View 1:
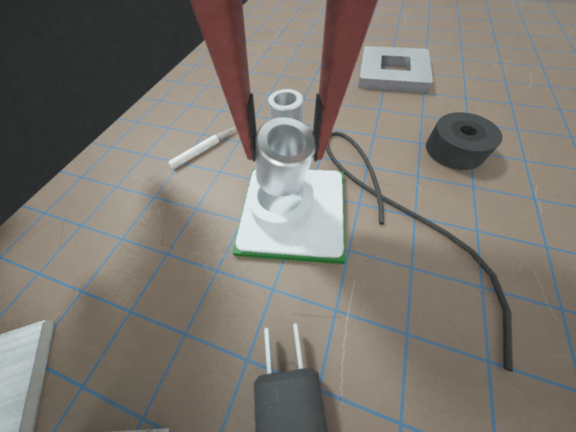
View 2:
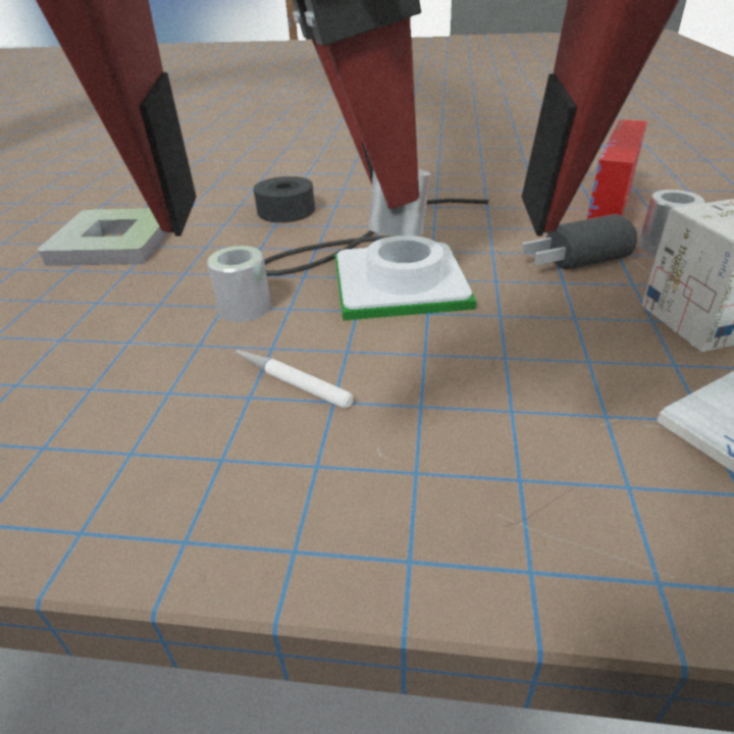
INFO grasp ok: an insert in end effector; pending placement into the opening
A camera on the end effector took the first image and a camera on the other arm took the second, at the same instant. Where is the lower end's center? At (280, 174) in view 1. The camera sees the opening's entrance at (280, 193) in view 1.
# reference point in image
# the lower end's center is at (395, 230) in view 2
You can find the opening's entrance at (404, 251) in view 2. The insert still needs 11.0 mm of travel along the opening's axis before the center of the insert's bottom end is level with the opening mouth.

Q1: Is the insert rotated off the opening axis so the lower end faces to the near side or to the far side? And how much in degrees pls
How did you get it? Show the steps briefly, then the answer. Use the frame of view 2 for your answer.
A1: If it were straight, the insert would be seen about 67° from end-on
It's seen about 79° from end-on
Its top leans 79 - 67 = 12° to the far side, so its lower end points to the near side
Final answer: Near side, 12°
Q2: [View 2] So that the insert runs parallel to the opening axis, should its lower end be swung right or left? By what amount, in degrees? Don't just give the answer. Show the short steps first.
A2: Lower end at (395, 230)
10 mm back along its center line: (397, 208)
If it were straight, that would be at (395, 209)
The difference has a component of 2.4 px right
At about 2.15 px/mm, that's 2.4 / 2.15 = 1.1 mm
Its top leans asin(1.1 / 10) = 6° that way, so its lower end points left
Final answer: Right, 6°
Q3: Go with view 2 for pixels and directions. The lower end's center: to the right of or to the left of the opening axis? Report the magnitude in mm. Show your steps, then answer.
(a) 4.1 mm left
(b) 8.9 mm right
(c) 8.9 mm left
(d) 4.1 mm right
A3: Lower end at (395, 230), opening at (404, 251)
Gap along the axis ≈ 11.0 mm
Pushed straight in, it lands at (395, 251)
Its miss has a component of 8.5 px left
Scale that way ≈ 2.06 px/mm
Offset = 8.5 / 2.06 = 4.1 mm
Final answer: a
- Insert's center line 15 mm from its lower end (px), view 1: (283, 157)
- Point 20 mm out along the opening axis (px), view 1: (276, 168)
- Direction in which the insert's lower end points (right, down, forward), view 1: [-0.13, 0.38, 0.92]
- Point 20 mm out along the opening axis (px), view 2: (404, 211)
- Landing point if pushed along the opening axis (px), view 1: (281, 188)
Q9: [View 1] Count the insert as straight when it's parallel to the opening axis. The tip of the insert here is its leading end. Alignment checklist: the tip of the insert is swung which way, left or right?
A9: left
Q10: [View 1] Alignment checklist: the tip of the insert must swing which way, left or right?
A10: right
